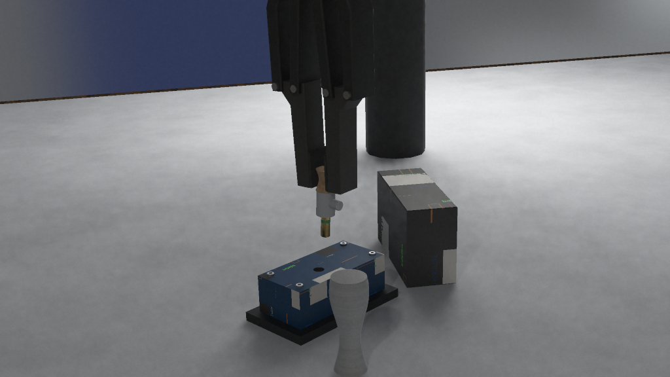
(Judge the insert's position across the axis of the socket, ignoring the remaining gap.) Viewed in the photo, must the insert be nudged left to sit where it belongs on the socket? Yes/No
Yes

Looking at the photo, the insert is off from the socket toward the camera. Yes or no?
No

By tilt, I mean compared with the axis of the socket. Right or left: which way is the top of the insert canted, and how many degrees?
Right, 2 degrees

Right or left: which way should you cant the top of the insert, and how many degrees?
Left, 2 degrees

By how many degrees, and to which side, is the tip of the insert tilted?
2° to the left
